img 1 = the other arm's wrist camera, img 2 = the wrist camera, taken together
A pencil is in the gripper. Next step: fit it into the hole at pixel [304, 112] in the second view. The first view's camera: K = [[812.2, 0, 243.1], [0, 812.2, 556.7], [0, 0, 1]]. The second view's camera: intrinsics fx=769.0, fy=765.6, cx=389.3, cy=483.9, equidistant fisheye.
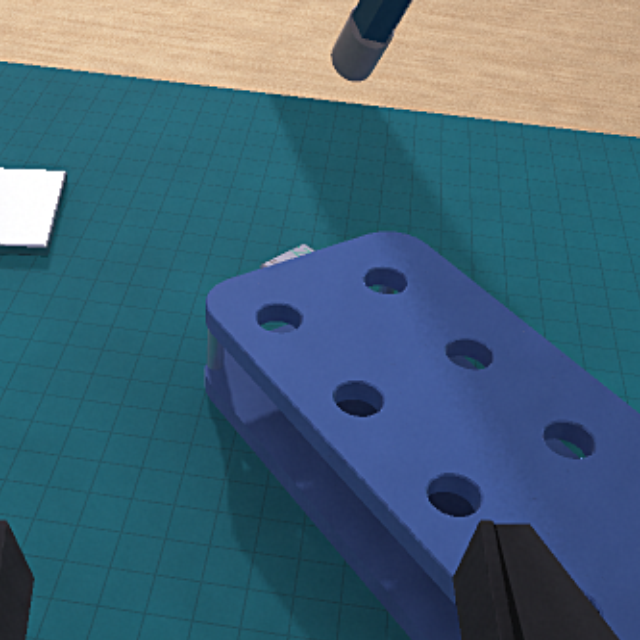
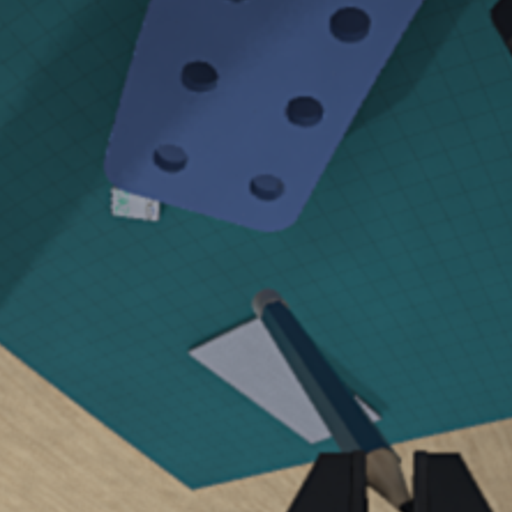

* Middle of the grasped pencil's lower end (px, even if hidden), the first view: [350, 63]
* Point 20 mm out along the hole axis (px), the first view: [373, 329]
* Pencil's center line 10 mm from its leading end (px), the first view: [372, 25]
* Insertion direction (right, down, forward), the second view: [0.00, -0.88, 0.48]
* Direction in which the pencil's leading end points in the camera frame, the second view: [-0.34, -0.51, 0.79]
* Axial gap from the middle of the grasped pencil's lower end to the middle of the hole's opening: 67.0 mm
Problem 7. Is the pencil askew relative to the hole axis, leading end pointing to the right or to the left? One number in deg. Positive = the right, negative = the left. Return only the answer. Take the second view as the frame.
-14
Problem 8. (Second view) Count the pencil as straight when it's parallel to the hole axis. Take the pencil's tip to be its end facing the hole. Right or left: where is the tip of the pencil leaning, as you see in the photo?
left
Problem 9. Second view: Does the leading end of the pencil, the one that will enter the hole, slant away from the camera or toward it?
away
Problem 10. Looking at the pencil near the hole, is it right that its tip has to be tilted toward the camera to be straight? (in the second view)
Yes
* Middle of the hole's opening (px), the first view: [359, 398]
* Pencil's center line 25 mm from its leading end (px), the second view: [287, 332]
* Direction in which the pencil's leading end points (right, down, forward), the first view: [-0.24, 0.06, 0.97]
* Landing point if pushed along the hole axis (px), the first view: [309, 355]
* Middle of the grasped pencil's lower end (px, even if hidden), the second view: [266, 302]
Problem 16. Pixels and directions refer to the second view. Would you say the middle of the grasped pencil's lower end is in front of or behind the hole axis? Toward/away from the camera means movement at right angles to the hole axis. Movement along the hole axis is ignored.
Behind
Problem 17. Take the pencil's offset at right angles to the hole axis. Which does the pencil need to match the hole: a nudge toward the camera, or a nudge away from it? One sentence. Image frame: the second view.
It needs a nudge toward the camera.
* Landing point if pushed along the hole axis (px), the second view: [287, 155]
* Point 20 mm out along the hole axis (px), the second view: [299, 148]
